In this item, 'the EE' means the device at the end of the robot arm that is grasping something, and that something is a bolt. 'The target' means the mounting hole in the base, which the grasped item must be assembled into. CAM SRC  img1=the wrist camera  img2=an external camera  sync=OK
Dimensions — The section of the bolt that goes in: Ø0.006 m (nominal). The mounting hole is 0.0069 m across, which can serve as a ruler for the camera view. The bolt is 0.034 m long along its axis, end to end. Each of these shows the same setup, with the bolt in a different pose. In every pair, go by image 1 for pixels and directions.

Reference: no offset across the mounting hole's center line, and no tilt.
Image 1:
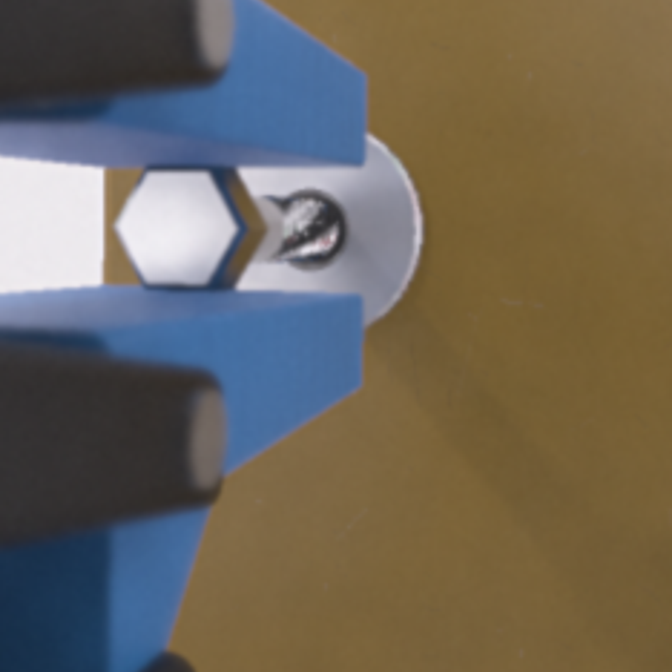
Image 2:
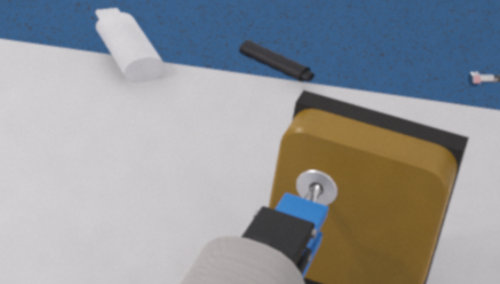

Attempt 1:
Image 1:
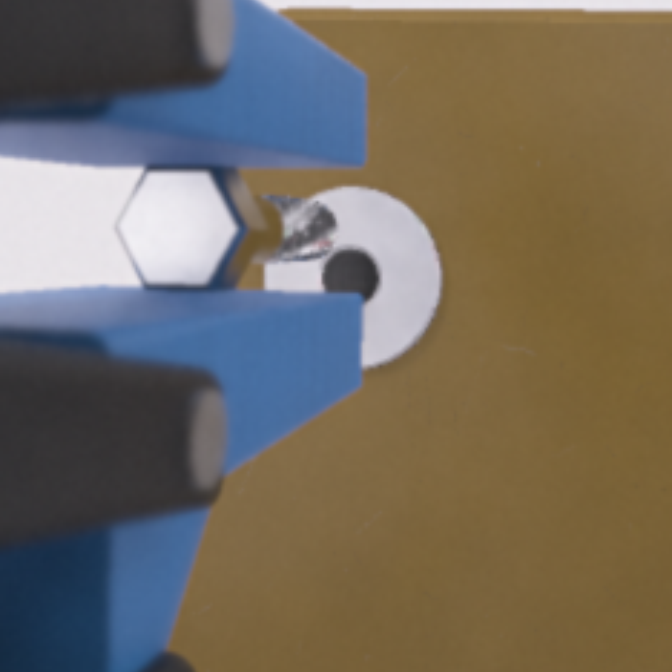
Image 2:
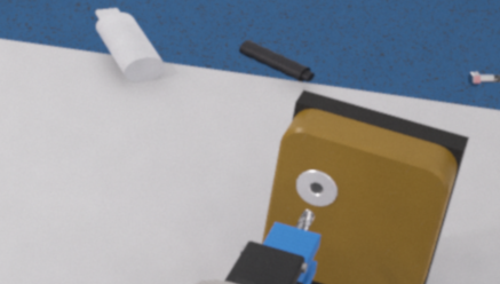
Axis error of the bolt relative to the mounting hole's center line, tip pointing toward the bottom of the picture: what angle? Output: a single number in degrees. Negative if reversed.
-2
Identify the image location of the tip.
[309, 229]
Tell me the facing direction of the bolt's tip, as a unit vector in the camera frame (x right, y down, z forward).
[0.36, 0.00, 0.93]

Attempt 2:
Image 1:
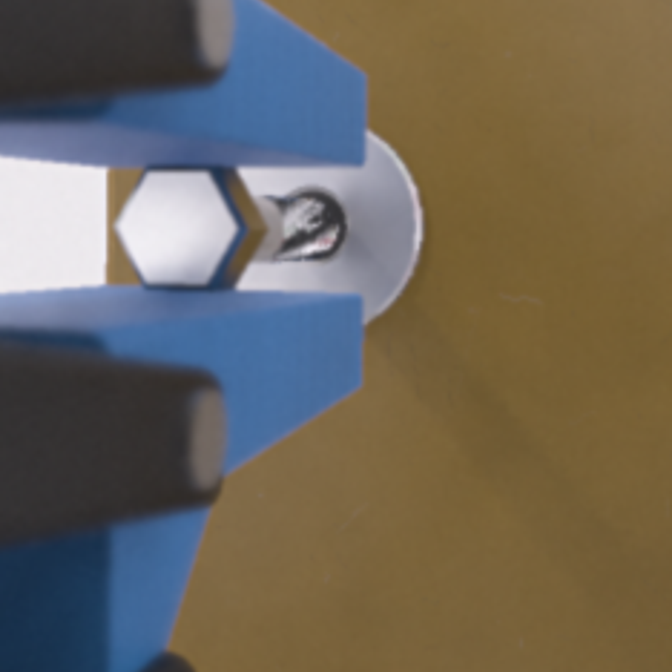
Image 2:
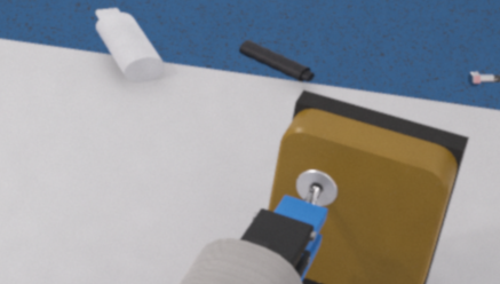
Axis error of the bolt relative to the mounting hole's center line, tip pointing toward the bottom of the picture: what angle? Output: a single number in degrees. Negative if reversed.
0
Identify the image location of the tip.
[308, 229]
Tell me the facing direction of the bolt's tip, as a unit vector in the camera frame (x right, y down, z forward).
[0.36, 0.00, 0.93]

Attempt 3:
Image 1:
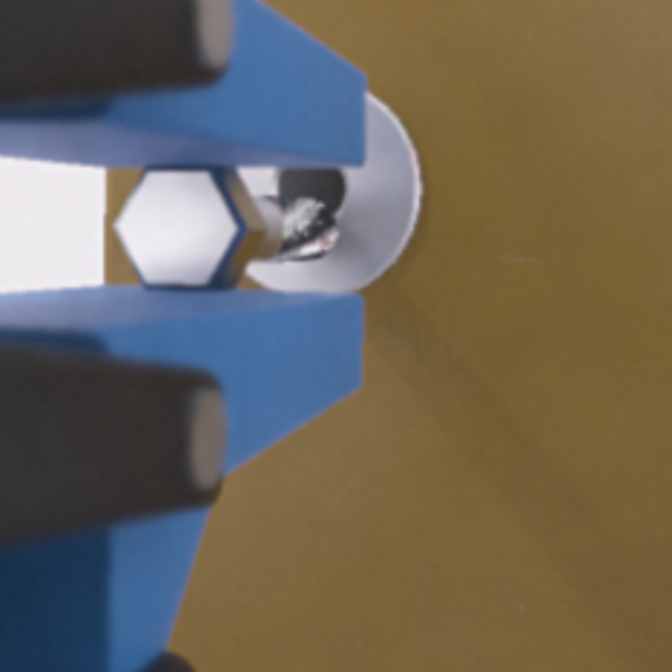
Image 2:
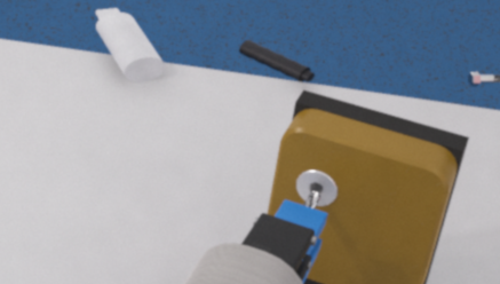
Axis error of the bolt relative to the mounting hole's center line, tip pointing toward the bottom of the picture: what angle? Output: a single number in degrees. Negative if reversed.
0
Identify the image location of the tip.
[309, 229]
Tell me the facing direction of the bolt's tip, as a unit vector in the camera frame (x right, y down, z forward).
[0.36, 0.00, 0.93]
